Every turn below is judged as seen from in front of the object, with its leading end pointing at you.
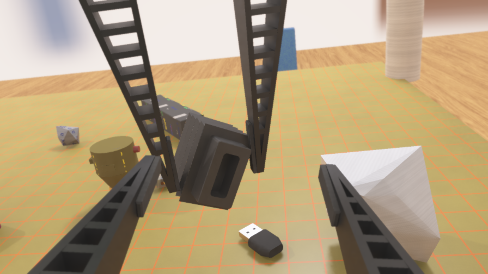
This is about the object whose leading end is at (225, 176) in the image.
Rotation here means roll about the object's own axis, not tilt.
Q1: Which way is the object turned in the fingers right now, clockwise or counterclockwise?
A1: Clockwise
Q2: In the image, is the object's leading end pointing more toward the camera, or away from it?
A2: Toward
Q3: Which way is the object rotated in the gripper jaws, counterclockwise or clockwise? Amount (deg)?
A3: 29 deg clockwise
